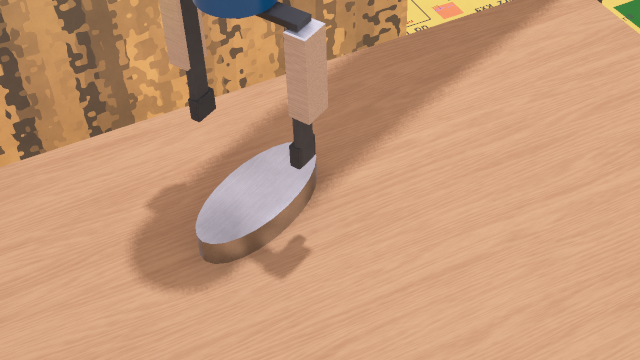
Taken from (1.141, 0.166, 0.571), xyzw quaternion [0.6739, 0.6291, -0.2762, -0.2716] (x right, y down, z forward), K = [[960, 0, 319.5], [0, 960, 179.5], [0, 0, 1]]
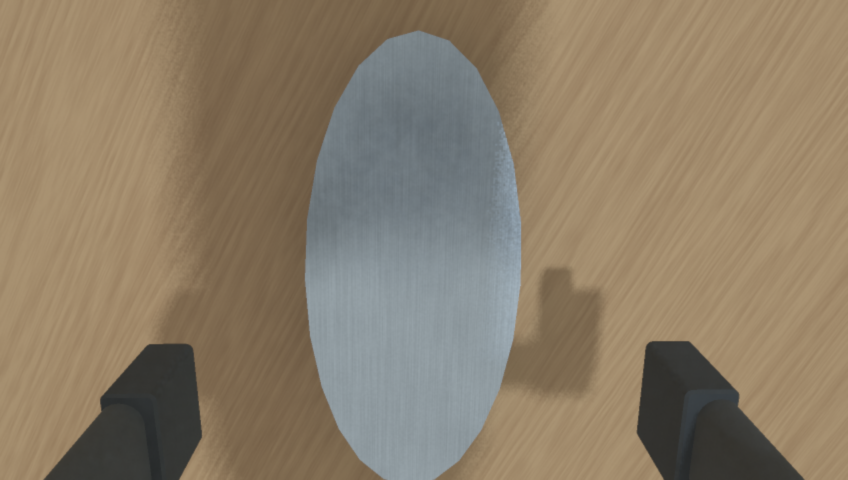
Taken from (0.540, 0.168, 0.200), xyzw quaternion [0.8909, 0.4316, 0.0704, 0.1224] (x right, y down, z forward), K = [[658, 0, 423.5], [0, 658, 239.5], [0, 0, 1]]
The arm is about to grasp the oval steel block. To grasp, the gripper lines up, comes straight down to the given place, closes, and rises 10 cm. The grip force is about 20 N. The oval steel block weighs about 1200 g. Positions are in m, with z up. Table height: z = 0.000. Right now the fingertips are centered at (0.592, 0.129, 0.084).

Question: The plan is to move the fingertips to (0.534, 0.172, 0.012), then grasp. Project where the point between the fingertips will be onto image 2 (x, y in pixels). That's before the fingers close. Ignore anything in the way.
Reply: (406, 21)

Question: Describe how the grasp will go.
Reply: It slips out as the fingers close.

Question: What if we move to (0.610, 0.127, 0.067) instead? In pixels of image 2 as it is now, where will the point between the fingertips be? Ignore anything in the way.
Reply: (461, 412)

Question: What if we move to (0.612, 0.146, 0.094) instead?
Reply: (557, 442)

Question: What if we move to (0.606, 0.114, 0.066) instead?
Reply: (404, 431)
